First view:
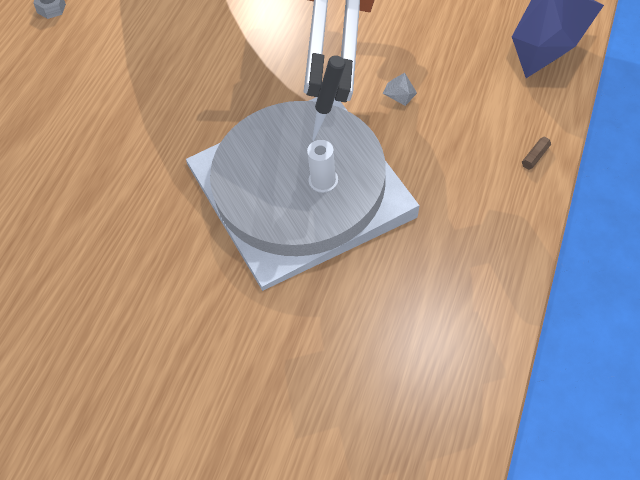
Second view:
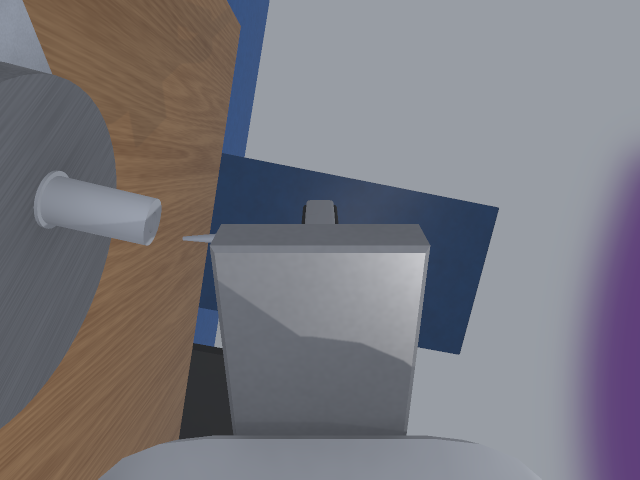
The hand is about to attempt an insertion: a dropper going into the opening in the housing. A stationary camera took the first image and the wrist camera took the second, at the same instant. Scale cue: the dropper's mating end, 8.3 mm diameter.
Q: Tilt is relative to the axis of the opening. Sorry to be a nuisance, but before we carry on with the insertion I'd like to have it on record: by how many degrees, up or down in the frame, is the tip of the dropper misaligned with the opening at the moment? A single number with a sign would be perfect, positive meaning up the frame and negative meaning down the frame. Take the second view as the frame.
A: -12.8°
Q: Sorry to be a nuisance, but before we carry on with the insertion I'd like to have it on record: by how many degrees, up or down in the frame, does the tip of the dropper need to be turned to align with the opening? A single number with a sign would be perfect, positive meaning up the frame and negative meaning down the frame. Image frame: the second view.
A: +12.8°
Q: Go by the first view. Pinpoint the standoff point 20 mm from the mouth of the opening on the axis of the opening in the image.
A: (318, 134)
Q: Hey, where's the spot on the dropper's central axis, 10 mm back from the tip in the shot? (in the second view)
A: (206, 238)
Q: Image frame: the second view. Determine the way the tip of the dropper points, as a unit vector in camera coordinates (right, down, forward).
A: [-1.00, 0.00, 0.00]
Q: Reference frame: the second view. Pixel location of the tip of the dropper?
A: (183, 238)
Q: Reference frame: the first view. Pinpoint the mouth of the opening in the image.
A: (320, 150)
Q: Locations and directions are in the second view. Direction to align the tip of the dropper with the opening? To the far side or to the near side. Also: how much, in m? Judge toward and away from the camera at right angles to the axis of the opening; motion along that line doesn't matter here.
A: 0.0023 m to the near side
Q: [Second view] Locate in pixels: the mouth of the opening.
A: (152, 222)
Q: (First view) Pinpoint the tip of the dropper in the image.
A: (313, 139)
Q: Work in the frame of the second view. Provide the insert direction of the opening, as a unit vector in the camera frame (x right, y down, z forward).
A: [-0.97, -0.23, -0.11]
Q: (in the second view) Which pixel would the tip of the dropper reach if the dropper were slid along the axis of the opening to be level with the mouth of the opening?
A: (152, 231)
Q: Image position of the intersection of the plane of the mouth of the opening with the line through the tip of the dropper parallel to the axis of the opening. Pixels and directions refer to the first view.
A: (314, 150)
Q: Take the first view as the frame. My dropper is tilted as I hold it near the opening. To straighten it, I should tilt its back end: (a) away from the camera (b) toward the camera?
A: a
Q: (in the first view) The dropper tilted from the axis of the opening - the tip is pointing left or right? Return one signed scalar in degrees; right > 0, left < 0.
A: -14.2
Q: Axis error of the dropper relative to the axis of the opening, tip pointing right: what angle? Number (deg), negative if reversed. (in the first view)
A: -14.2
